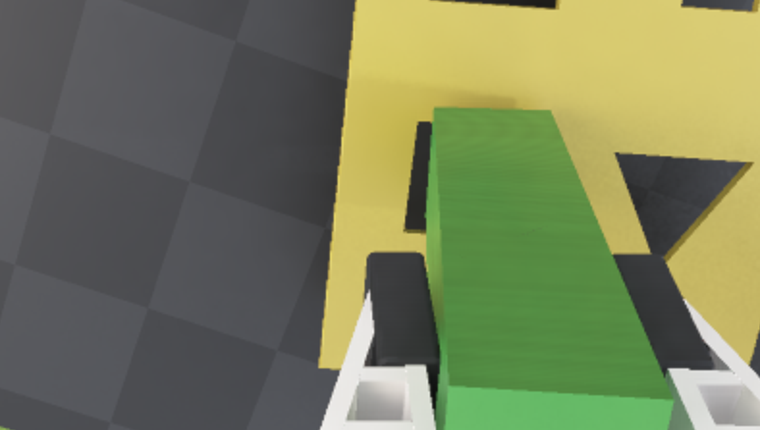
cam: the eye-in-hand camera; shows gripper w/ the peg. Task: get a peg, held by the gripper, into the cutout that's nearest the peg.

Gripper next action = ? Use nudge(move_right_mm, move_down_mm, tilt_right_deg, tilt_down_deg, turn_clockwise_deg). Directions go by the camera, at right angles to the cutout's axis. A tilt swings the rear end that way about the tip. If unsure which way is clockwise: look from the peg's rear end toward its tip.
nudge(-3.1, 4.9, 6, -4, 4)
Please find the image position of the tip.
(486, 163)
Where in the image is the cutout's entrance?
(467, 182)
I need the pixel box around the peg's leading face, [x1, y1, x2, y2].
[425, 106, 550, 218]
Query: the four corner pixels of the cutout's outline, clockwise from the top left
(417, 121), (533, 129), (514, 240), (403, 232)
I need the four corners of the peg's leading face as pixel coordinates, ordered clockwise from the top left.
(433, 106), (550, 110), (537, 218), (425, 214)
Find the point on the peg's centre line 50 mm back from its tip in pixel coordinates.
(503, 254)
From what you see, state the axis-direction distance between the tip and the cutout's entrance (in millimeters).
4 mm
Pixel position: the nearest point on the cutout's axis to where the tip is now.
(469, 186)
